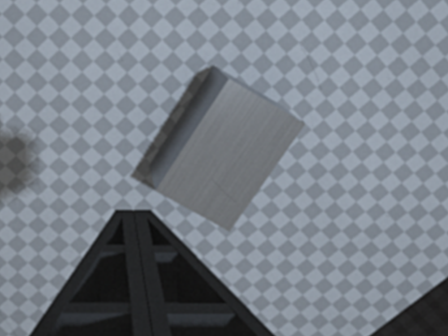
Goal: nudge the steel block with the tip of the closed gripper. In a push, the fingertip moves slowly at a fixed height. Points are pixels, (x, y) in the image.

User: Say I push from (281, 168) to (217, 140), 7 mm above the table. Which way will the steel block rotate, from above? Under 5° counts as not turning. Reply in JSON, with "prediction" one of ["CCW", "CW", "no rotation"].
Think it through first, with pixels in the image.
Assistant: In the image, it goes mostly left.
The center of mass is at (221, 146). Projected to the push's height, it's at (216, 139).
The push's line passes through the center of mass.
Pushing left, through the center of mass, slides it with almost no turn.
Answer: {"prediction": "no rotation"}
